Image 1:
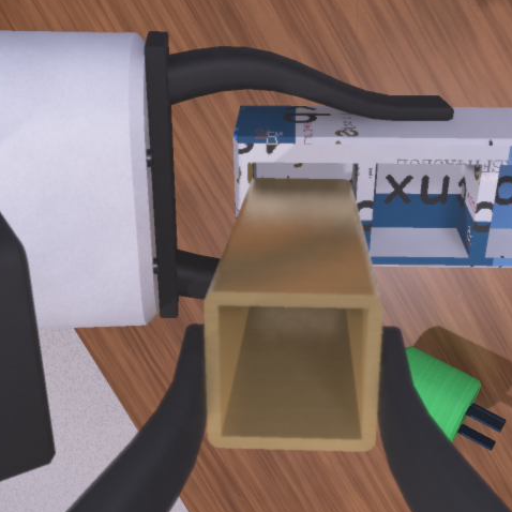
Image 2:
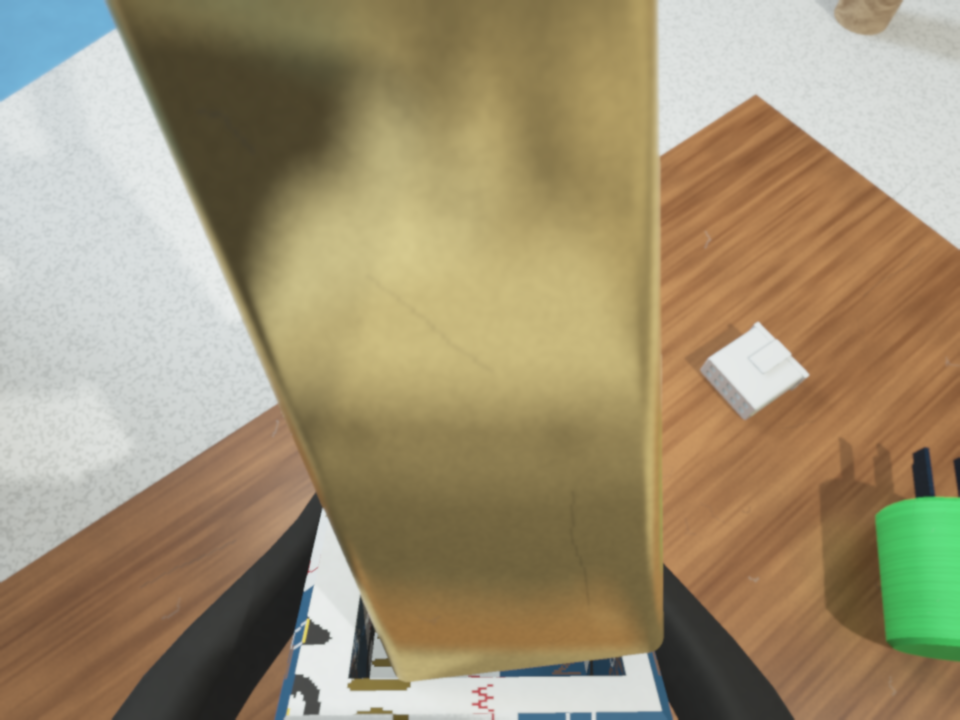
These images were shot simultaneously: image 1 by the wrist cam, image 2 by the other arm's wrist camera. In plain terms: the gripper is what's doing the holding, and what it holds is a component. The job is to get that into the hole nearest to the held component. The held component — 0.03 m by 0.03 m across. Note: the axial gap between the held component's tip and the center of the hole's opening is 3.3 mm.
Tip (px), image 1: (300, 227)
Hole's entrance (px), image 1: (304, 210)
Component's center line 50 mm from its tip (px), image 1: (296, 285)
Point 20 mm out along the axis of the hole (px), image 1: (304, 242)
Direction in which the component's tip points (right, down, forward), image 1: [0.03, -0.31, 0.95]
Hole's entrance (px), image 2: (483, 564)
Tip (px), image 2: (517, 555)
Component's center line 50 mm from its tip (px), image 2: (439, 167)
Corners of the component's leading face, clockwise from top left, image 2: (407, 485), (612, 456), (668, 650), (391, 684)
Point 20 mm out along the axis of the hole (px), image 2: (490, 447)
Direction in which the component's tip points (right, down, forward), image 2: [0.16, 0.81, 0.57]
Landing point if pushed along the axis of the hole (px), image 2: (515, 572)
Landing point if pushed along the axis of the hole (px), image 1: (300, 222)
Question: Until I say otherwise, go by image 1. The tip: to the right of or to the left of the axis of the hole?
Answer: Left
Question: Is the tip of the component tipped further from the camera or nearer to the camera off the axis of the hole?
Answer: Further
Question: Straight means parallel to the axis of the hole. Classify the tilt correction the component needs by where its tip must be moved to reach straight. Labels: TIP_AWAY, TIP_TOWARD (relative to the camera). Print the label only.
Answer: TIP_TOWARD
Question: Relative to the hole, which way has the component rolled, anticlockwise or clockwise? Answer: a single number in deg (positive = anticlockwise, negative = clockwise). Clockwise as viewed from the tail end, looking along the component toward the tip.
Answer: 0
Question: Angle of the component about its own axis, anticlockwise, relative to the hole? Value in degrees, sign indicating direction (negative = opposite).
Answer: 0
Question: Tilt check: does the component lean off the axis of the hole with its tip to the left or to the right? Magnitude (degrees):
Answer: Right, 1 degree
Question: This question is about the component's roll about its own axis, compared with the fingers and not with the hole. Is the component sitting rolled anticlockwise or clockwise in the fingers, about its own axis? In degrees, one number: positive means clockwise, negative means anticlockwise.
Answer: 0
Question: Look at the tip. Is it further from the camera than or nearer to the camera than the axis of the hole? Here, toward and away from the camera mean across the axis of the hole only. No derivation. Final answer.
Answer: Further
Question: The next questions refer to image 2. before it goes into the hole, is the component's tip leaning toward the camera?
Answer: no
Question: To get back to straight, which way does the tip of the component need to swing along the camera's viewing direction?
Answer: Toward the camera
